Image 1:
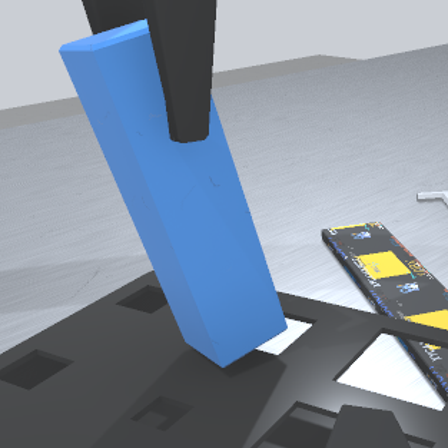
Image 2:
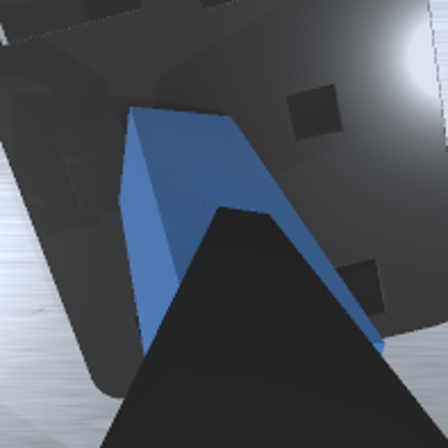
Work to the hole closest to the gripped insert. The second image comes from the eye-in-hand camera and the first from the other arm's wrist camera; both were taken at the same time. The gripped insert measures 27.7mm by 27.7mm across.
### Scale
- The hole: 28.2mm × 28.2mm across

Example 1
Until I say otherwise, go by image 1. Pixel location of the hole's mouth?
(267, 328)

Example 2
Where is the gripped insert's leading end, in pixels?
(236, 337)

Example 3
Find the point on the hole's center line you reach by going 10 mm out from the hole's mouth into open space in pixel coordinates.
(264, 305)

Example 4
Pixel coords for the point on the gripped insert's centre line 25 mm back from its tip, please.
(213, 277)

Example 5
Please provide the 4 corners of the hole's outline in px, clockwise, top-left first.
(214, 337), (257, 305), (317, 320), (278, 355)

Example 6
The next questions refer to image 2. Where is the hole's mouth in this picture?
(115, 164)

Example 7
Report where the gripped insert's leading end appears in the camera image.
(173, 157)

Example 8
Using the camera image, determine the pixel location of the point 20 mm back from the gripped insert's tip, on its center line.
(185, 187)

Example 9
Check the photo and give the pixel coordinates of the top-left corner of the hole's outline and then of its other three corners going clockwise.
(51, 130), (148, 105), (175, 197), (83, 220)

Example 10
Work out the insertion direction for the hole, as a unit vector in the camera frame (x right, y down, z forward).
[-0.05, -0.35, 0.93]

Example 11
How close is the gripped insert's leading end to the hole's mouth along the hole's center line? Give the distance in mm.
5.1 mm

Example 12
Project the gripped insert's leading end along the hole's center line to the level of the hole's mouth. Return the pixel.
(174, 153)

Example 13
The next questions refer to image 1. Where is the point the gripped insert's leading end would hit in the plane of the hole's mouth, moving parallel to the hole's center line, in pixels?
(238, 349)

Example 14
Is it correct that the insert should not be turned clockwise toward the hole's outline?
Yes

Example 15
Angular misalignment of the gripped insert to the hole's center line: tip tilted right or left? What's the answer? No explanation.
Right

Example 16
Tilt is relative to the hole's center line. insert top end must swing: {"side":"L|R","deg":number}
{"side":"R","deg":11}

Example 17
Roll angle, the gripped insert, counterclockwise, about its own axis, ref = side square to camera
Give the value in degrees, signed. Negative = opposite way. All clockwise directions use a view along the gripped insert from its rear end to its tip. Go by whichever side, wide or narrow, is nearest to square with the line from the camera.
21

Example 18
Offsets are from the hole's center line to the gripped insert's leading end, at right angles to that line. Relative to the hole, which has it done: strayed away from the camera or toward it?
toward

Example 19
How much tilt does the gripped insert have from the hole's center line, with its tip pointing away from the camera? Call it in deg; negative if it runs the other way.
1

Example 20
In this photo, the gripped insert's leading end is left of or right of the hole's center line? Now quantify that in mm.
11.4 mm left

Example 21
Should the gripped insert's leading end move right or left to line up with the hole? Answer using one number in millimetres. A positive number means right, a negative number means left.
11.4

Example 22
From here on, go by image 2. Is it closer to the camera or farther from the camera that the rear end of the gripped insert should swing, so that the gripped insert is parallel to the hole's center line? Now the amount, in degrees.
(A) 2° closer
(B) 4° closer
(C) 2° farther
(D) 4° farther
B

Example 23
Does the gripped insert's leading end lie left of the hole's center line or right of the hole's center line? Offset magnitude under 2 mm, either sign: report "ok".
Right

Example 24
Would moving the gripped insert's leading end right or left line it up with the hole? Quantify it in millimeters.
15.5 mm left
